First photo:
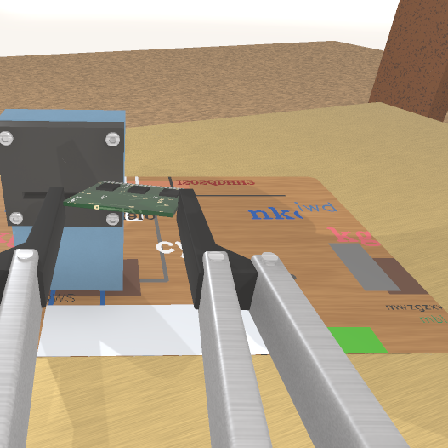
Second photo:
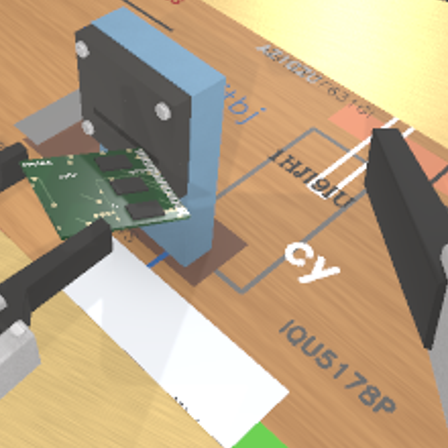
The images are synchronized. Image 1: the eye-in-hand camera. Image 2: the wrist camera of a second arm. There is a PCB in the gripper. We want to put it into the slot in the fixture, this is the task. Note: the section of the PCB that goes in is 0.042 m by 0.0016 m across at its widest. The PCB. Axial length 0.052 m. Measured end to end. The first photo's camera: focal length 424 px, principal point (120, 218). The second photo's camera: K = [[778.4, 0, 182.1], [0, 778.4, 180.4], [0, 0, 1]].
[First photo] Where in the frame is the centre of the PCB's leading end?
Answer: (144, 186)

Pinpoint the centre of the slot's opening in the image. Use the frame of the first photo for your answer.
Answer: (64, 196)

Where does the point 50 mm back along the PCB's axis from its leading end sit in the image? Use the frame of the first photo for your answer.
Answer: (116, 208)

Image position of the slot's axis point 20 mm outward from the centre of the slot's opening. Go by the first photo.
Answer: (59, 215)

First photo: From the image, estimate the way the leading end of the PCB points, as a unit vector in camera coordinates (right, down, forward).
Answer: [0.25, -0.23, 0.94]

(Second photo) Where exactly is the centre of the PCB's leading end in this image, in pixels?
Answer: (164, 181)

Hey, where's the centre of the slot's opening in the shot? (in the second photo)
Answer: (125, 136)

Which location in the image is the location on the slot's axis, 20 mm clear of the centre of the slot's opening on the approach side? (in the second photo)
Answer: (88, 157)

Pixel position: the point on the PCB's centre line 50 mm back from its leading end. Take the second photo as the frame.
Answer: (43, 198)

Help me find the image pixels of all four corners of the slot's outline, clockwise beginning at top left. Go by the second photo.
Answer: (93, 107), (159, 160), (159, 166), (94, 113)

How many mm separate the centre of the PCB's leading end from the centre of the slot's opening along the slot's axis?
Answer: 13.1 mm

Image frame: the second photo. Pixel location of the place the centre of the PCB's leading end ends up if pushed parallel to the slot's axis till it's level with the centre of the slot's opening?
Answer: (189, 165)

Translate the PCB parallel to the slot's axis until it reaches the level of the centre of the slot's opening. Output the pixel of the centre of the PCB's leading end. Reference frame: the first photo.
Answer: (143, 174)

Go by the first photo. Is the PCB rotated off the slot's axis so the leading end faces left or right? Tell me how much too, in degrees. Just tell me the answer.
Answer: right, 15.9°

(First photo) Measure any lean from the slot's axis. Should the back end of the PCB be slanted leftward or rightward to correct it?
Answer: It should be slanted rightward.

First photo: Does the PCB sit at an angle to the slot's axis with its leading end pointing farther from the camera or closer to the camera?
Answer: farther

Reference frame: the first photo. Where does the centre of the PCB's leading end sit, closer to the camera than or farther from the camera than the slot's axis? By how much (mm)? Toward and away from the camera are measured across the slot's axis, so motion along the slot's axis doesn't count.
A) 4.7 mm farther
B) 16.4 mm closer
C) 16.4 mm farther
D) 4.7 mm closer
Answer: B
